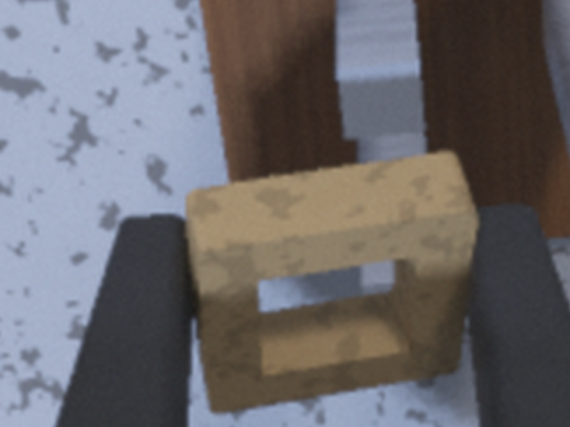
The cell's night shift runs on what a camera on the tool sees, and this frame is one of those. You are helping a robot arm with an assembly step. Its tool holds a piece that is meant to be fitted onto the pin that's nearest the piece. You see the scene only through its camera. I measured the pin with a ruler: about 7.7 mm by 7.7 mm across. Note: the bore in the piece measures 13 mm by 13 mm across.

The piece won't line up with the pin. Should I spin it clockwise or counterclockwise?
Spin it 4.9° counterclockwise.
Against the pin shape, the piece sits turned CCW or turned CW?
CW
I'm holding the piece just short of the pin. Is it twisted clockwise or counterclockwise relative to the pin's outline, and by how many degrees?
Clockwise, 4.9 degrees.
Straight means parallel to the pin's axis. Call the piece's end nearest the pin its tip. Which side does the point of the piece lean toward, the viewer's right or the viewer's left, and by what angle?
The viewer's left, 11.5°
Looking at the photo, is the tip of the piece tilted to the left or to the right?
To the left.
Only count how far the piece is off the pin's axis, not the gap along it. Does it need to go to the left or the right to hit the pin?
right
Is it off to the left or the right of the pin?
left
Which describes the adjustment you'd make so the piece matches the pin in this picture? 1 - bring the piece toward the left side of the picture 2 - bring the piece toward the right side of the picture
2
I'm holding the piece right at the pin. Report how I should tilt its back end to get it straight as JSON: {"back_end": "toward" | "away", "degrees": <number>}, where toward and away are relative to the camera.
{"back_end": "toward", "degrees": 15.8}
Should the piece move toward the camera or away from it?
toward
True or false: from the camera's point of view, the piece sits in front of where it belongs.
False
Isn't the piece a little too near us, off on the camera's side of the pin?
No
